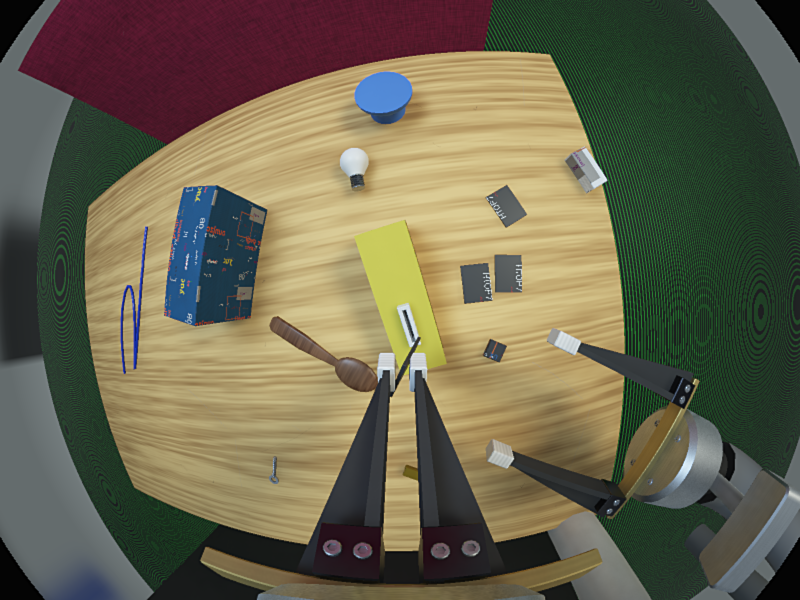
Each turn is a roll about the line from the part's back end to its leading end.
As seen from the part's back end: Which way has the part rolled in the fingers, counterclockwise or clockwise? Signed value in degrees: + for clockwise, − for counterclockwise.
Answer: +20
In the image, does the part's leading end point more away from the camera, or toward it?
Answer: Away
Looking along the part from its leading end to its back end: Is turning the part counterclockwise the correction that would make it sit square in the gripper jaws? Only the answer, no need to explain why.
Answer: No
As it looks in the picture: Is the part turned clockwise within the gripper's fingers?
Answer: Yes
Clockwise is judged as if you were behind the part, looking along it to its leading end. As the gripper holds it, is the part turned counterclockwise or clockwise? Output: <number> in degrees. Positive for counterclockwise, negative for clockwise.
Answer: -20
